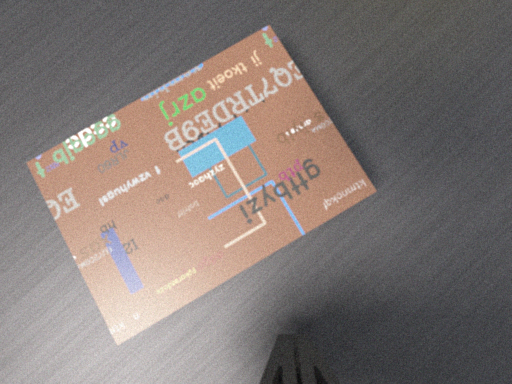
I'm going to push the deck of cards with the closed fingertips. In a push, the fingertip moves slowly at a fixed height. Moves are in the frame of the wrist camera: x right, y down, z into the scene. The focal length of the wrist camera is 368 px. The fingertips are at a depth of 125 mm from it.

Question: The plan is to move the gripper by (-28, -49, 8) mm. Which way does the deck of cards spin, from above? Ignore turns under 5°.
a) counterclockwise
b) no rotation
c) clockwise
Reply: b
